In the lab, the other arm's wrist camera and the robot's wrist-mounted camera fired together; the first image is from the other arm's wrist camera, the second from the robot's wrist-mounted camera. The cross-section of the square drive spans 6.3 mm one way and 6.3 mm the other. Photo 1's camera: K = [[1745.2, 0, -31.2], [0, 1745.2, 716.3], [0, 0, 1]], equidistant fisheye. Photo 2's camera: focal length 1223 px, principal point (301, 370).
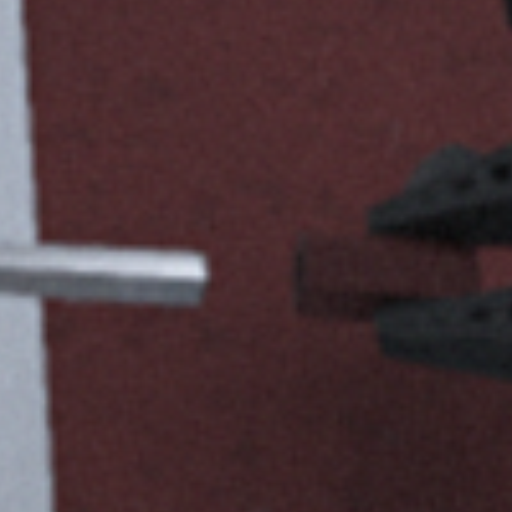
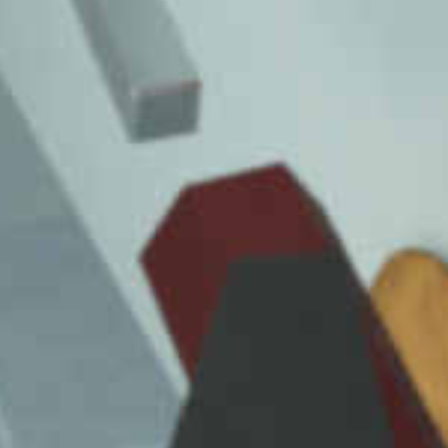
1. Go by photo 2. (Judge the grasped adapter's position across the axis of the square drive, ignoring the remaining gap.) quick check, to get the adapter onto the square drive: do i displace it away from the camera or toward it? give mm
away from the camera, 3 mm

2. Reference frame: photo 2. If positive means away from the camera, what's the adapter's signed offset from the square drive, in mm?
-3 mm

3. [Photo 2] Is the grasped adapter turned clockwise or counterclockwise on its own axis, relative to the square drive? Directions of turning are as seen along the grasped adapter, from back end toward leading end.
Counterclockwise
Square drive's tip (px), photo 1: (203, 280)
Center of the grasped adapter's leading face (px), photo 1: (298, 273)
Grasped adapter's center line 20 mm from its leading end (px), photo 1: (412, 282)
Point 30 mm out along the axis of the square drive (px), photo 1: (378, 293)
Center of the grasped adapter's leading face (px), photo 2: (231, 229)
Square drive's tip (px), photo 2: (167, 116)
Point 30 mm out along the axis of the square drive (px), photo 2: (292, 393)
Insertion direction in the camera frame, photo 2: [-0.36, -0.79, 0.50]
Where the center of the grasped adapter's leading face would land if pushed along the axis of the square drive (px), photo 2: (166, 87)
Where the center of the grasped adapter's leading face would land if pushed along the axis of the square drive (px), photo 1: (202, 266)
